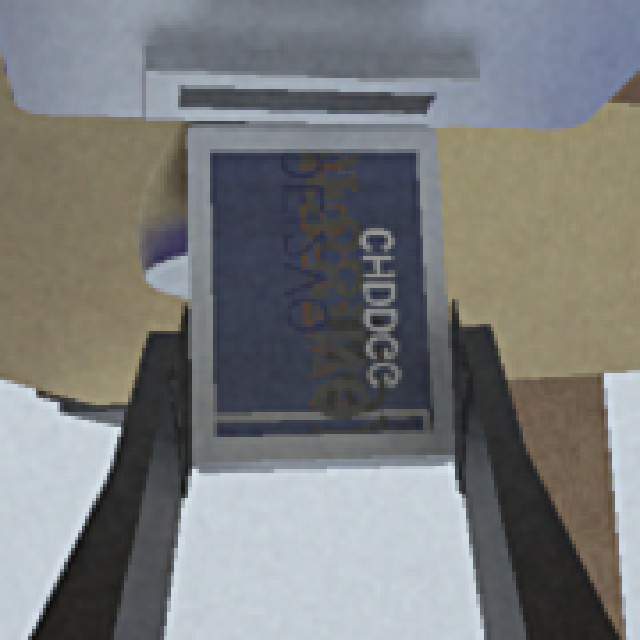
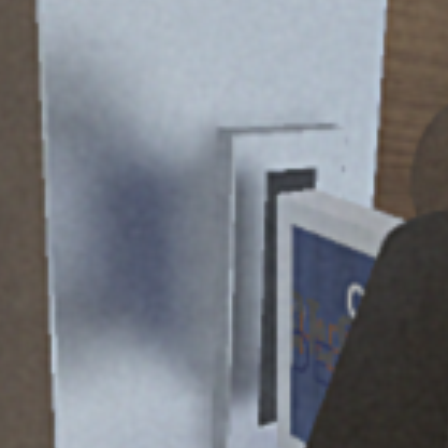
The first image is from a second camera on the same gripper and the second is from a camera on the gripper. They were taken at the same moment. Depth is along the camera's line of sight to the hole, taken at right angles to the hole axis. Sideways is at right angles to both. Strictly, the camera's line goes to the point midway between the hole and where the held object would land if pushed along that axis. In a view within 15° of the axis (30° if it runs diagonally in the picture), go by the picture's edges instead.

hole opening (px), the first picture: [306, 101]
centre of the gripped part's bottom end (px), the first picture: [310, 129]
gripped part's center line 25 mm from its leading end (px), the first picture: [316, 277]
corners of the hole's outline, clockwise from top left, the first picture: [181, 86], [435, 95], [422, 115], [179, 107]
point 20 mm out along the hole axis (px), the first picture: [309, 215]
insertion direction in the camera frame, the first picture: [-0.03, -0.97, 0.23]
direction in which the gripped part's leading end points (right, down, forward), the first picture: [-0.04, -0.97, 0.22]
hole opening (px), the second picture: [286, 301]
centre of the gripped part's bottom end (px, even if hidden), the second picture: [290, 318]
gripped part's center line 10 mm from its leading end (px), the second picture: [330, 338]
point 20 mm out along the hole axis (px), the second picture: [366, 342]
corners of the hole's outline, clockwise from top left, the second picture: [267, 173], [315, 169], [303, 415], [259, 428]
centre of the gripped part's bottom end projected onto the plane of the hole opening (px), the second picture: [266, 306]
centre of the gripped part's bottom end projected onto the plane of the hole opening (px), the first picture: [309, 92]
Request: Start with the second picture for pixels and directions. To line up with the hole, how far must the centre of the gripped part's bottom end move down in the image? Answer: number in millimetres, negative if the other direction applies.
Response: -2.1
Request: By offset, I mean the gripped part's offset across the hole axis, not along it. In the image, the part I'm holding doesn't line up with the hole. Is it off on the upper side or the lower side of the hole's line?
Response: lower
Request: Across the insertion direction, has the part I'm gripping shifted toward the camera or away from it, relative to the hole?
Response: It has shifted toward the camera.
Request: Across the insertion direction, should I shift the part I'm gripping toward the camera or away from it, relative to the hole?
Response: I should shift it away from the camera.
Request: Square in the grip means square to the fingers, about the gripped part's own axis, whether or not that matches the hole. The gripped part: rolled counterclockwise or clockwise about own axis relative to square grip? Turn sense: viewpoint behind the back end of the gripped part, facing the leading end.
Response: clockwise
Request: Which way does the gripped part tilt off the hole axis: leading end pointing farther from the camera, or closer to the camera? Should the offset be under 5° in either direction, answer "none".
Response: none
